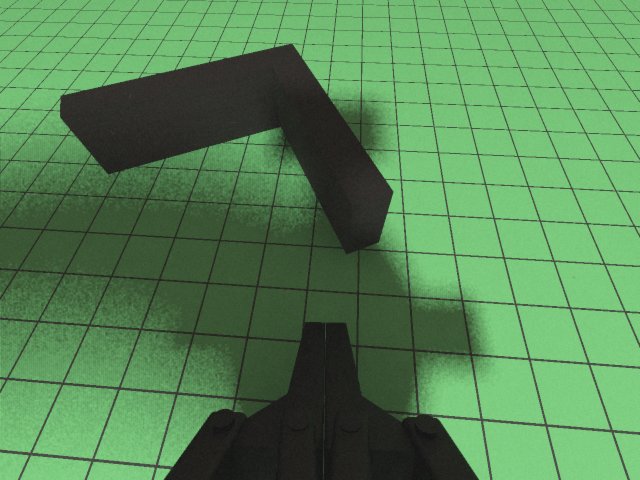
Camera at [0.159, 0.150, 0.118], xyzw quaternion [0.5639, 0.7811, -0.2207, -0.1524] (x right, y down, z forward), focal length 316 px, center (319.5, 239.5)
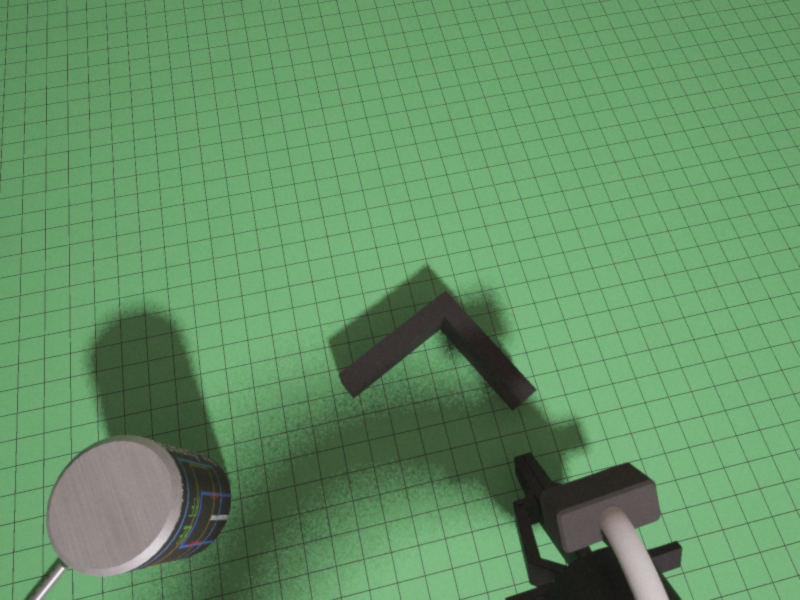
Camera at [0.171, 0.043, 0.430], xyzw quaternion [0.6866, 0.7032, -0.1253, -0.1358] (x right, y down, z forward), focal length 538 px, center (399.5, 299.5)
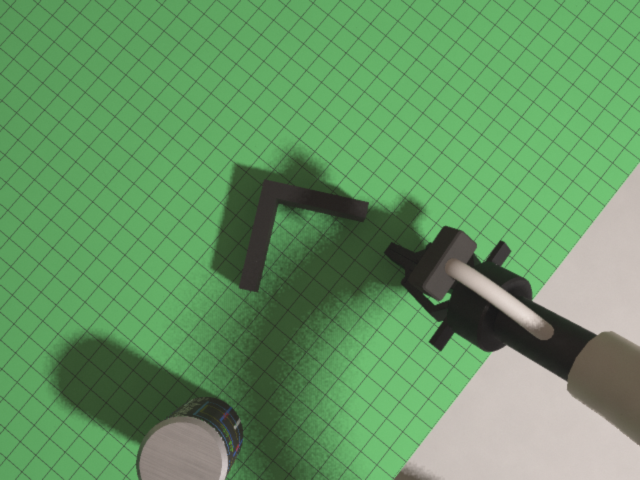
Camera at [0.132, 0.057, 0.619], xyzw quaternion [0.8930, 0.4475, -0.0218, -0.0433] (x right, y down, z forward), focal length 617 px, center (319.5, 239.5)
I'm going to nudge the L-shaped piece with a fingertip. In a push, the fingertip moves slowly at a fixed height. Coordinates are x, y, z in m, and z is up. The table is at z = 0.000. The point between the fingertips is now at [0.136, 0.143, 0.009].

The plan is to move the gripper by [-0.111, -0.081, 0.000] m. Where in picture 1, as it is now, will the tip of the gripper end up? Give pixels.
[247, 102]

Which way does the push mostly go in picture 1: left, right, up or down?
up

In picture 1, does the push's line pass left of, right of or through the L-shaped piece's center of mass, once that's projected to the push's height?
Through it

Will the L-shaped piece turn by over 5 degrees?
No.

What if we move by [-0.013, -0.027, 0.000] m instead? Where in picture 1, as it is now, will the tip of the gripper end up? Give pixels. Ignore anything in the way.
[265, 289]

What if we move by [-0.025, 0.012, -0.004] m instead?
[375, 295]
